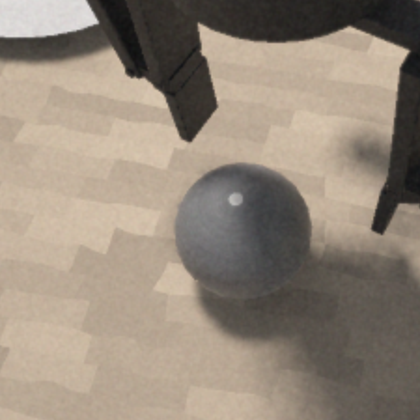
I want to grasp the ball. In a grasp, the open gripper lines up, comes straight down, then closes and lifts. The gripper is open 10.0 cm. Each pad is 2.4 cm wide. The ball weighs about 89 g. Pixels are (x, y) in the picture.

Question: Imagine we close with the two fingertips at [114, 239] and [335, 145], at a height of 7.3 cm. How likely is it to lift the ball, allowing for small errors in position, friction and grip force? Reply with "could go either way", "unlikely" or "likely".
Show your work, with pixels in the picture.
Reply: Way in: clear.
Between the pads: nothing. They close 0.7 cm short of it.
Answer: unlikely
